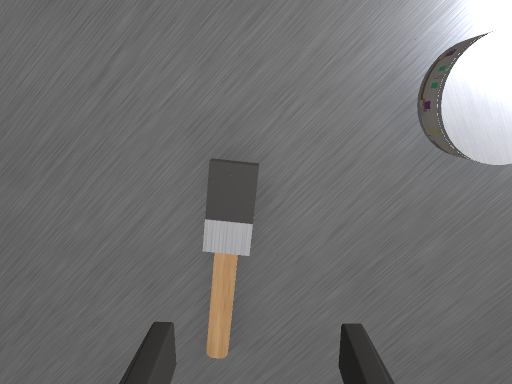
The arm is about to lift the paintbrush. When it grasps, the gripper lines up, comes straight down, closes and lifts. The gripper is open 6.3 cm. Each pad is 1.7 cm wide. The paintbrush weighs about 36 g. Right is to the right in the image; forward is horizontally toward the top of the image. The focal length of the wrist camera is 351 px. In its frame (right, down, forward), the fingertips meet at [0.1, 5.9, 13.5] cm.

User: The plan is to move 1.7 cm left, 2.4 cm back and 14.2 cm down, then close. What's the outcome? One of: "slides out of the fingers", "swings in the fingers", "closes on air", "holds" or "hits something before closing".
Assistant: holds

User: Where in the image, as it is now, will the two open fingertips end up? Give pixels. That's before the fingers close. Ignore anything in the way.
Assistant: [197, 251] and [276, 252]

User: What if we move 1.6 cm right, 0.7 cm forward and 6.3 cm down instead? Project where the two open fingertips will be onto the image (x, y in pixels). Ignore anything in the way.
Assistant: [230, 258] and [344, 259]

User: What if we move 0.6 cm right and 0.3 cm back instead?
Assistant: [190, 350] and [353, 351]

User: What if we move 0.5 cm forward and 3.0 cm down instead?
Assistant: [189, 292] and [325, 293]

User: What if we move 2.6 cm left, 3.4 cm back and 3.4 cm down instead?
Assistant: [142, 357] and [268, 358]

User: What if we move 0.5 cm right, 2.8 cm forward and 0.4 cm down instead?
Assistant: [186, 272] and [353, 273]

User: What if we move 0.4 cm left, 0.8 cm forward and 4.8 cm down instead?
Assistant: [188, 268] and [311, 269]

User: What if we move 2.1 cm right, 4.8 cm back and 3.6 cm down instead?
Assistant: [237, 378] and [360, 379]
